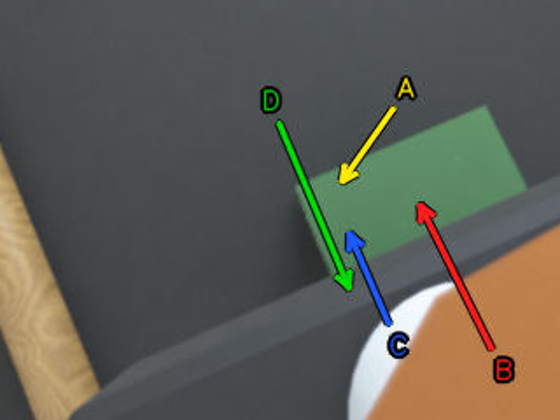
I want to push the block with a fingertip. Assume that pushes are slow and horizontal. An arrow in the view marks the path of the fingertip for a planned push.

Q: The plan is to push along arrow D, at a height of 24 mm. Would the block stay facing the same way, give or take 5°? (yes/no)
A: no
